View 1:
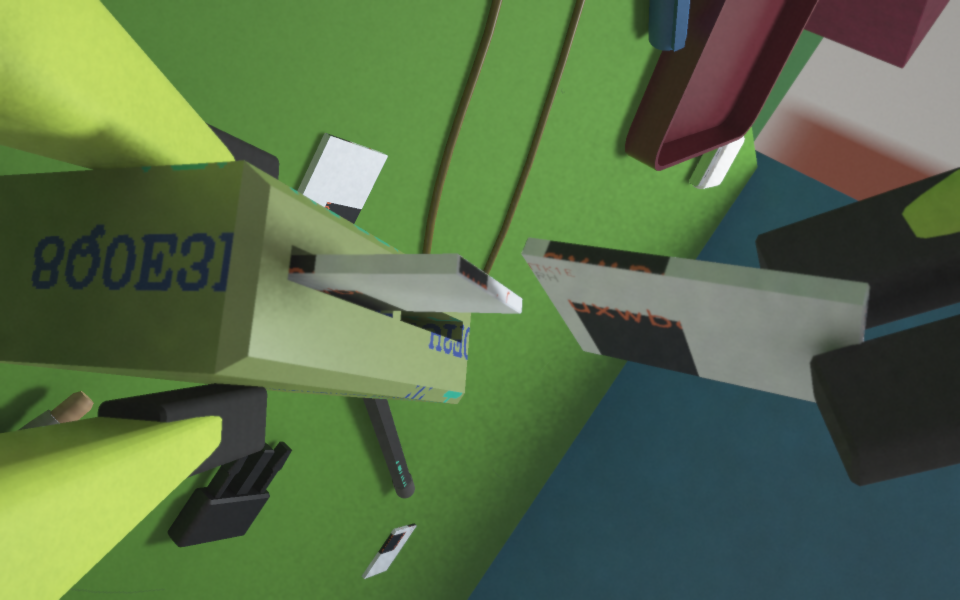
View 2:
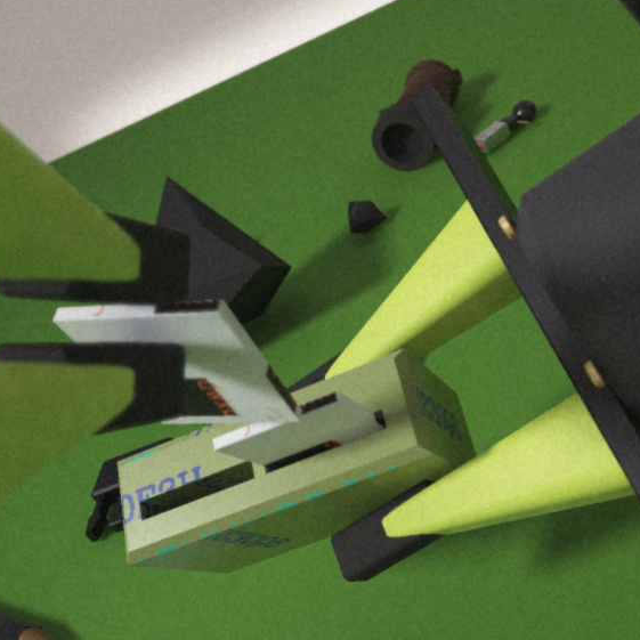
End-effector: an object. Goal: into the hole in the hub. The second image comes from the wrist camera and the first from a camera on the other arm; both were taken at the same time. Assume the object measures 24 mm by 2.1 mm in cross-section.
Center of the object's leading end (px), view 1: (557, 300)
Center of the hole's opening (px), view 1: (435, 321)
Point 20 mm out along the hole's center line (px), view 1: (554, 324)
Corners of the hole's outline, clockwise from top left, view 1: (402, 294), (463, 321), (461, 343), (400, 320)
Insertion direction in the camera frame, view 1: [-0.94, -0.02, 0.33]
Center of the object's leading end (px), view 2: (231, 417)
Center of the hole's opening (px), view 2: (196, 490)
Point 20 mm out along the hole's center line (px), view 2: (130, 475)
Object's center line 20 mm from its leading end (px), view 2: (176, 356)
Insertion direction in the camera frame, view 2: [0.32, 0.35, 0.88]
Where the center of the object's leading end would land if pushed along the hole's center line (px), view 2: (303, 446)
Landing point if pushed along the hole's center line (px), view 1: (364, 297)
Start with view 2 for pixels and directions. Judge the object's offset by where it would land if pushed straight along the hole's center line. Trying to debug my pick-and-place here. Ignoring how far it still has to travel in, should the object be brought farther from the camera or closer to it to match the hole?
Farther
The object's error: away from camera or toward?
Toward the camera.
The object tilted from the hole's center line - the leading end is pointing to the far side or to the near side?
Far side
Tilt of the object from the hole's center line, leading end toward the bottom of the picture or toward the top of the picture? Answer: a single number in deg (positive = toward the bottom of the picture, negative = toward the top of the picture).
15
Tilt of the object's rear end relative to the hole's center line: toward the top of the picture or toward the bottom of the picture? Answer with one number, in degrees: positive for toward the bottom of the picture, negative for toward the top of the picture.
-15
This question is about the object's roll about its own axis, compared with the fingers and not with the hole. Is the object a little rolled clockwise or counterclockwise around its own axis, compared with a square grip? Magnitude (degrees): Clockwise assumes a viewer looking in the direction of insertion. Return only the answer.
4° counterclockwise
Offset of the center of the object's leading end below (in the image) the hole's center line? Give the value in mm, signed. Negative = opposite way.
-13.8
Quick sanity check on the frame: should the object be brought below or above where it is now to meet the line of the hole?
Below
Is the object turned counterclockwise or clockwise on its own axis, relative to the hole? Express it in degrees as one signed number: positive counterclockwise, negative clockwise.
-17
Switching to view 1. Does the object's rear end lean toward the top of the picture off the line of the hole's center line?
No
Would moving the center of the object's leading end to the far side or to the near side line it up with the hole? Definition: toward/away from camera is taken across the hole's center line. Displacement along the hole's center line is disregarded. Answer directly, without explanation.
Far side
